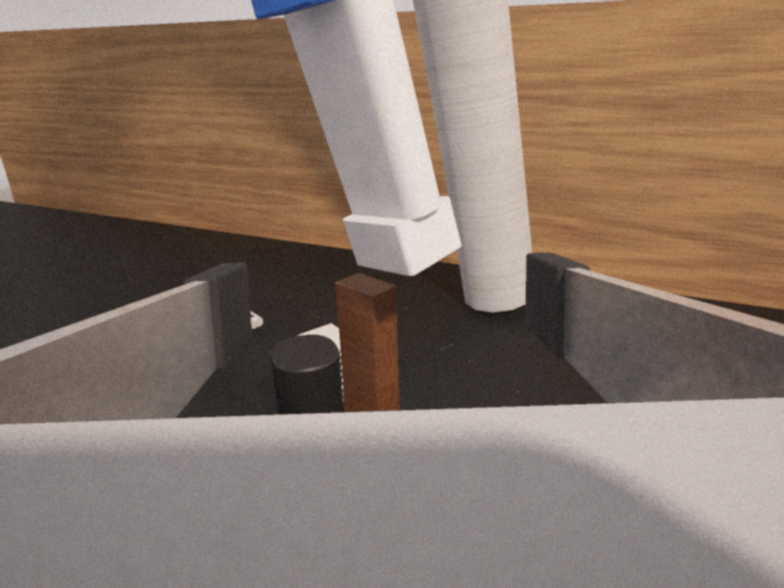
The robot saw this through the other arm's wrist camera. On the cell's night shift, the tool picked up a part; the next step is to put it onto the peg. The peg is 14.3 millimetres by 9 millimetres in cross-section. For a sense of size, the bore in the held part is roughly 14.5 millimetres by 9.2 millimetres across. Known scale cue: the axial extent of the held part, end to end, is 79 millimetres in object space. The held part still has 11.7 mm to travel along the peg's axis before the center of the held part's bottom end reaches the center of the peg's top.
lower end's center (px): [408, 256]
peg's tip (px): [365, 284]
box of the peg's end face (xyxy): [334, 272, 396, 296]
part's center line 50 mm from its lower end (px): [342, 33]
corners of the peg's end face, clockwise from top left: [334, 282], [358, 272], [396, 285], [372, 296]
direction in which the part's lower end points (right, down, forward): [0.28, 0.87, 0.40]
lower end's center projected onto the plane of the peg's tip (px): [409, 300]
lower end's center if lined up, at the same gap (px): [363, 242]
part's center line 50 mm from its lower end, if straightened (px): [404, 22]

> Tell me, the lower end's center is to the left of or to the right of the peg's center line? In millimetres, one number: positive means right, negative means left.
+11.0

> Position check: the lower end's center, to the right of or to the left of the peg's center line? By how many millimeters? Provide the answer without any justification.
right, 11.0 mm

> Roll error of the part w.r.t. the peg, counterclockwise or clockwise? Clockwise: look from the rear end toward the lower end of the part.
clockwise

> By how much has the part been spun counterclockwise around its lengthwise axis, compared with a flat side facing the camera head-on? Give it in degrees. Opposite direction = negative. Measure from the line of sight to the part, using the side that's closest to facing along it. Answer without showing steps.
+35

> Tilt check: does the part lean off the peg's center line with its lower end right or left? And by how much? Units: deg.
right, 14 deg

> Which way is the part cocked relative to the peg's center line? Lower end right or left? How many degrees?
right, 14 deg

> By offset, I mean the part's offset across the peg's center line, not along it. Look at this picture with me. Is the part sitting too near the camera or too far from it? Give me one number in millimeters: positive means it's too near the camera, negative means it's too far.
+11.2 mm

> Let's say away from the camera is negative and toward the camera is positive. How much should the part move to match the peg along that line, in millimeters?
-11.2 mm
